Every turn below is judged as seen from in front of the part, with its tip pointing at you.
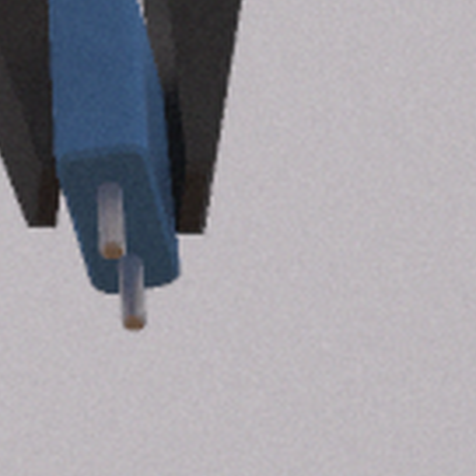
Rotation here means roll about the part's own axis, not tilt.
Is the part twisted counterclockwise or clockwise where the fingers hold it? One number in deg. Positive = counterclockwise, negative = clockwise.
17
